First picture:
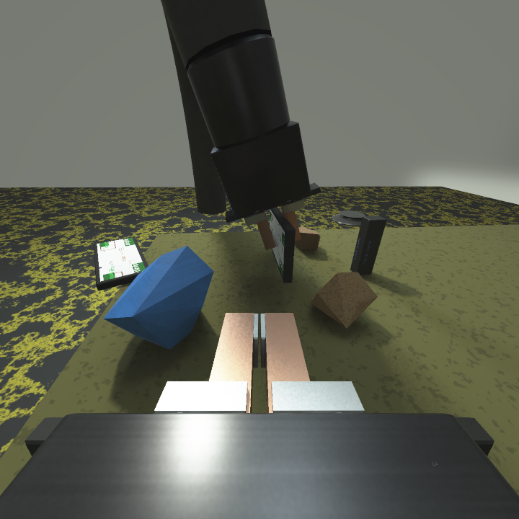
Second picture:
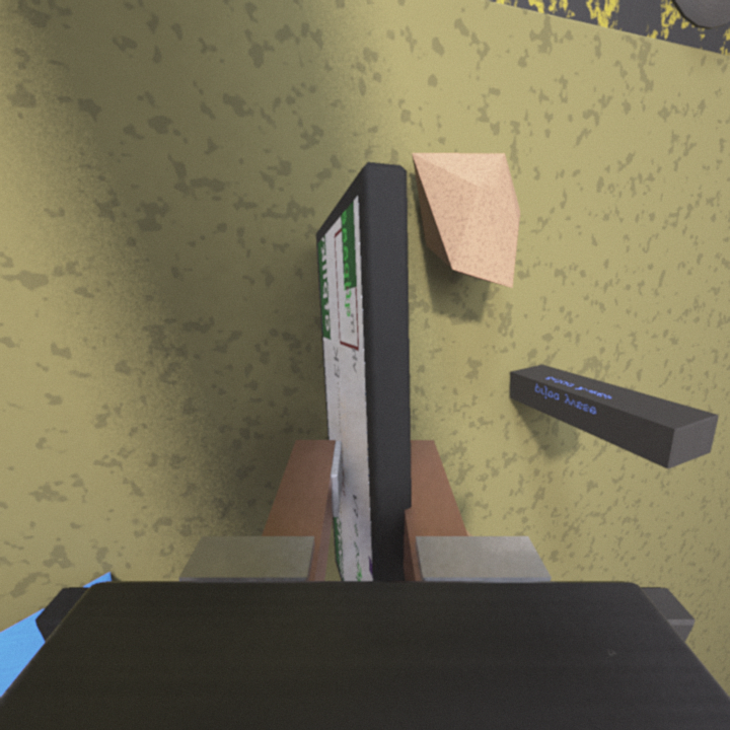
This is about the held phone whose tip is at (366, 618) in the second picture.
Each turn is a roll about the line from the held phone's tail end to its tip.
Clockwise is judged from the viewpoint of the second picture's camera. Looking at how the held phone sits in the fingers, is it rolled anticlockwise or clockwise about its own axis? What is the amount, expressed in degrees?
18° anticlockwise

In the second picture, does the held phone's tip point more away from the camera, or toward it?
Away

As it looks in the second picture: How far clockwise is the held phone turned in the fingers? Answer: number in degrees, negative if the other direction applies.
-18
